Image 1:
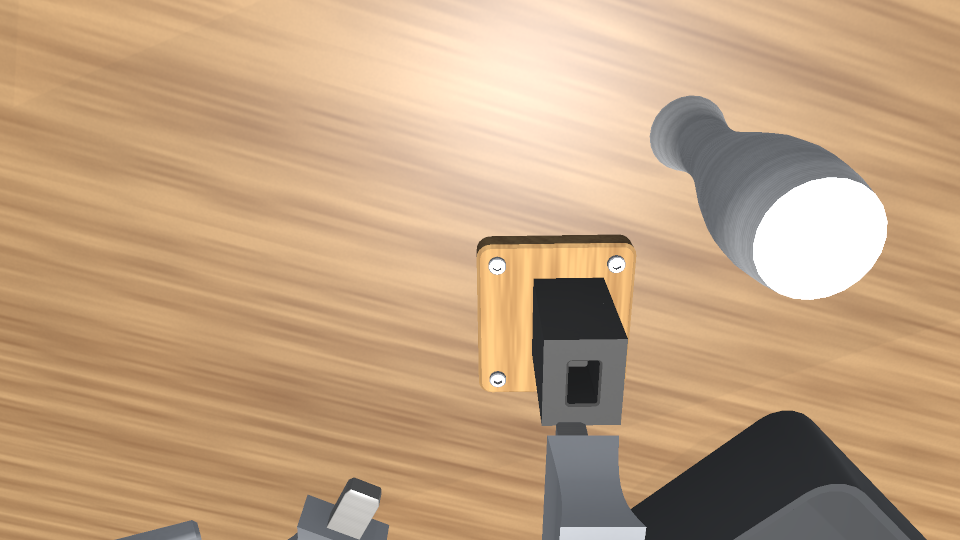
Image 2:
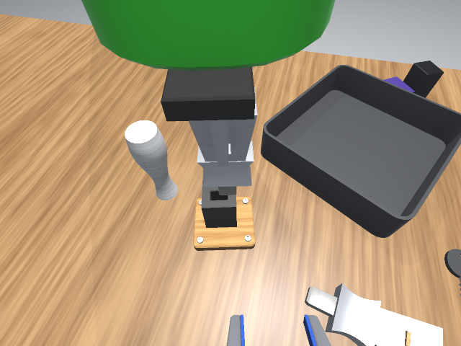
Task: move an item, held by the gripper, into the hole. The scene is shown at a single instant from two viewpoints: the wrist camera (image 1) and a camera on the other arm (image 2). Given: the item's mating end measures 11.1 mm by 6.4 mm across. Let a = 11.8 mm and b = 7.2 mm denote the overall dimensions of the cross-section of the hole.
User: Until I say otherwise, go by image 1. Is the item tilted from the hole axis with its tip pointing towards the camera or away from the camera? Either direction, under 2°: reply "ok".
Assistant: ok
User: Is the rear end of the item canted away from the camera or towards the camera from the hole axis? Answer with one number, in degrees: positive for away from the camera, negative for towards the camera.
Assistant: 0
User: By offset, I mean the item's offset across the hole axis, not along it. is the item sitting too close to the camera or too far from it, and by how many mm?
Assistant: too far from the camera, 5.3 mm
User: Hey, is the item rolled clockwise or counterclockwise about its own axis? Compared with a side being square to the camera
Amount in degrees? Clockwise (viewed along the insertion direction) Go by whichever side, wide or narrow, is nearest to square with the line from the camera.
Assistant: clockwise, 12°
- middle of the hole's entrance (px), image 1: (583, 383)
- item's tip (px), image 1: (568, 439)
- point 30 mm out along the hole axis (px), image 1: (605, 472)
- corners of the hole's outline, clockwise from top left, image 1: (569, 362), (600, 361), (597, 404), (567, 405)
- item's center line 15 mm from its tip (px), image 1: (577, 487)
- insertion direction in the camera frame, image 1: [0.00, -0.41, 0.91]
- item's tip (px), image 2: (227, 191)
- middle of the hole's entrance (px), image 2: (218, 195)
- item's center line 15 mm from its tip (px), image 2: (227, 178)
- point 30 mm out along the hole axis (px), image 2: (215, 169)
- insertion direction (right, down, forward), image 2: [0.02, 0.58, 0.82]
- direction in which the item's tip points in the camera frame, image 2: [0.02, 0.58, 0.82]
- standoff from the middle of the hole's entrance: 1.19 cm
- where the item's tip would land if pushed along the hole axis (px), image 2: (228, 200)
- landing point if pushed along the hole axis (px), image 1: (562, 407)
